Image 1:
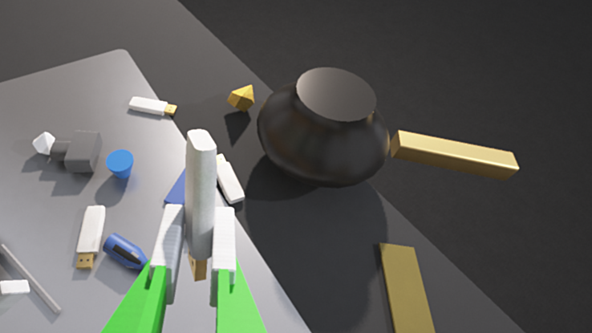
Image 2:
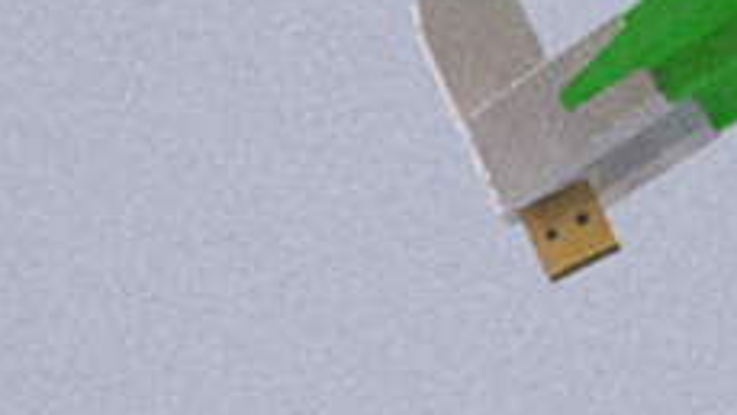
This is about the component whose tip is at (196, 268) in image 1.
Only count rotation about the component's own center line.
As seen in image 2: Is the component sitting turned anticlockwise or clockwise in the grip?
Clockwise
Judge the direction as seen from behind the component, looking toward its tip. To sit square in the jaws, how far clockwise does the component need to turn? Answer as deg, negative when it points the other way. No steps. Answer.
+17
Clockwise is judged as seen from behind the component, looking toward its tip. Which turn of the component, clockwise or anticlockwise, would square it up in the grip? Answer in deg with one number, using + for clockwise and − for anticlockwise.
+17
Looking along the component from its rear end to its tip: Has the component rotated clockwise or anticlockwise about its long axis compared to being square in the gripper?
Anticlockwise
